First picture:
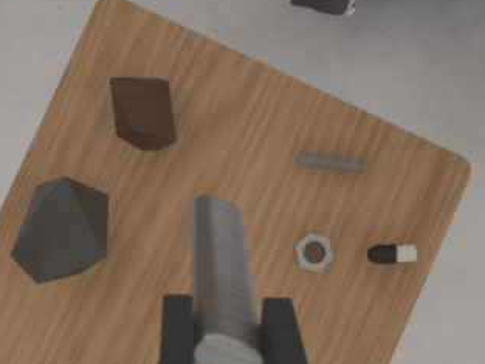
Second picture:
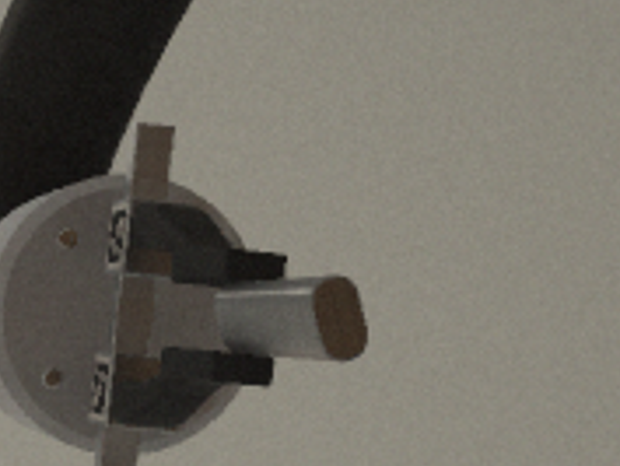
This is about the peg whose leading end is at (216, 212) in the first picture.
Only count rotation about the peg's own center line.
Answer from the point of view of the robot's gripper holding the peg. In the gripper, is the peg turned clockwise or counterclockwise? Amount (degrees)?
clockwise, 21 degrees
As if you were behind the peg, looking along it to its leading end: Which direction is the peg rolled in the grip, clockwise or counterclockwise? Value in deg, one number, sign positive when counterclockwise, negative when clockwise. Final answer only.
-21
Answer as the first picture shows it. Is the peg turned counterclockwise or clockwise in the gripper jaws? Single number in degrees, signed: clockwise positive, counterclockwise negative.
21
